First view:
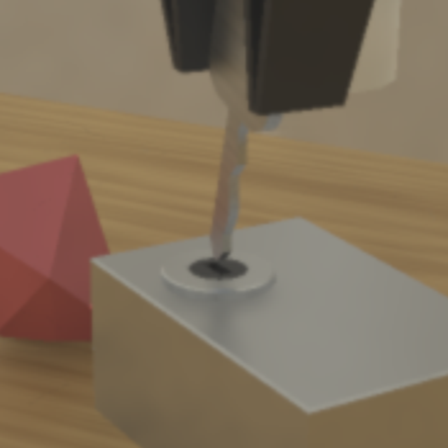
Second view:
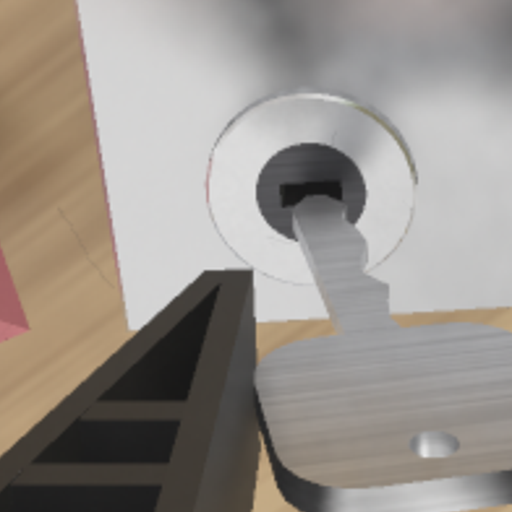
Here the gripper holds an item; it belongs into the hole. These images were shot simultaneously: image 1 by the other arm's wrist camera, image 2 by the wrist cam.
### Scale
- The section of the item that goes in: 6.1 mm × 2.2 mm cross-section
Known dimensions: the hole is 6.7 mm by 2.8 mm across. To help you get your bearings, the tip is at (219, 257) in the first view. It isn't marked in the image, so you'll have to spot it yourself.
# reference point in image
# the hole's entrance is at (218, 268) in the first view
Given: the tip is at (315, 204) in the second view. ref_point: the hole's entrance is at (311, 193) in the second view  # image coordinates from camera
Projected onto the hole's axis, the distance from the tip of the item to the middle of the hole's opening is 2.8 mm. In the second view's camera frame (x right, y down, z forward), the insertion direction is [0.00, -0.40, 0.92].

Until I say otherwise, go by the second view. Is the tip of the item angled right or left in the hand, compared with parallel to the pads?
Left

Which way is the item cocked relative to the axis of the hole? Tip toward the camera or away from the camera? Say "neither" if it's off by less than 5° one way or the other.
neither

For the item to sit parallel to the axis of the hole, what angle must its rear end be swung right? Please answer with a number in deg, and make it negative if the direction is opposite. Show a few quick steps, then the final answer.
Tip at (315, 204)
50 mm back along its center line: (426, 446)
If it were straight, that would be at (281, 461)
The difference has a component of 141.8 px right
At about 12.5 px/mm, that's 141.8 / 12.5 = 11.3 mm
Its rear end leans asin(11.3 / 50) = 13° that way, so its tip points left
So: -13
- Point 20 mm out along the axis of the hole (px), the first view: (219, 174)
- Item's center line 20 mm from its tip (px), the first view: (232, 170)
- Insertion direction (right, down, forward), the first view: [-0.04, 0.89, 0.45]
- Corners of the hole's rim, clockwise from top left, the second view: (279, 183), (340, 180), (343, 203), (281, 207)
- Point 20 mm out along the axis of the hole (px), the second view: (299, 276)
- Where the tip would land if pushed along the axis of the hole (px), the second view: (316, 194)
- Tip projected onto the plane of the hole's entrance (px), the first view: (219, 269)

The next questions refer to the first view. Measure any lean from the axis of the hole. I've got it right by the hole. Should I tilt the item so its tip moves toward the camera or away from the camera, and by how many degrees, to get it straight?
Tip toward the camera, 12°

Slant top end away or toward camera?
away
